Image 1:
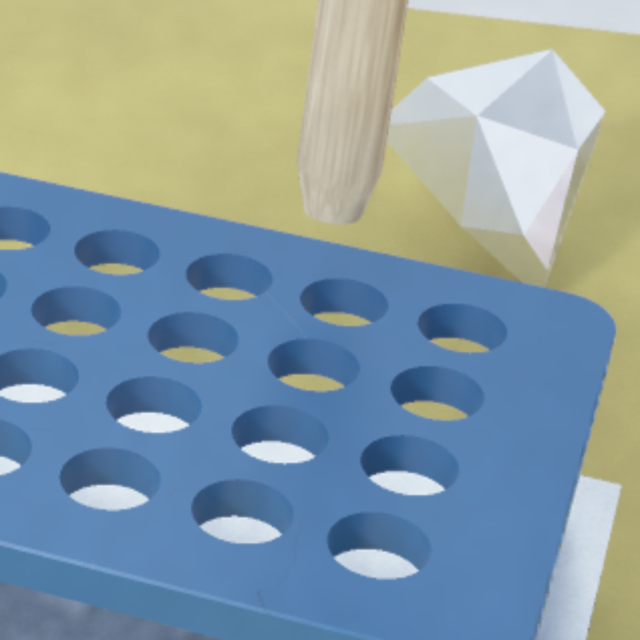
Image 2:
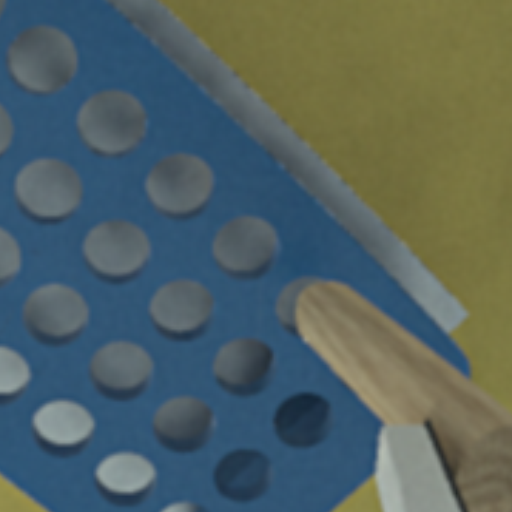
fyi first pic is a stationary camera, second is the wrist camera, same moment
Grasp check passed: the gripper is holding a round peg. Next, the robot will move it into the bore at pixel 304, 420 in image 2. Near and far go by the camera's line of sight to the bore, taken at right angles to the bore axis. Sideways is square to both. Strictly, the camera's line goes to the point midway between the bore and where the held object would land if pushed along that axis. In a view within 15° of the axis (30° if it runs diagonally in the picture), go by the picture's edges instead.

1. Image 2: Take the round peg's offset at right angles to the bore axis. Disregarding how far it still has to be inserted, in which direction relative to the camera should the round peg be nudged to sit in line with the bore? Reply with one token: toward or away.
away

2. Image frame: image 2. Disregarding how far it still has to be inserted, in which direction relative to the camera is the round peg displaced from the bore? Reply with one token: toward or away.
toward

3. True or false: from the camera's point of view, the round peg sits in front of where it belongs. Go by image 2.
True

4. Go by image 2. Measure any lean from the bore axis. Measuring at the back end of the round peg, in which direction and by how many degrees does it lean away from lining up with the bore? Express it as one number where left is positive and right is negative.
-7°

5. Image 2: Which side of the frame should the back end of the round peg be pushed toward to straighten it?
Left

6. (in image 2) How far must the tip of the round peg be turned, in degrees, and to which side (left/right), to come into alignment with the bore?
7 degrees, right

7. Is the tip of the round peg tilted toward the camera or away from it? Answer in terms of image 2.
away

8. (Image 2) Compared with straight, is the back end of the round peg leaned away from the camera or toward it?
Toward the camera

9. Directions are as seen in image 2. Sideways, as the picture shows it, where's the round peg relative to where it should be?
Too far right

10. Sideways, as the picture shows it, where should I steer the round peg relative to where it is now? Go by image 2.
Further left

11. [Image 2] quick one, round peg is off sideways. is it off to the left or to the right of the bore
to the right
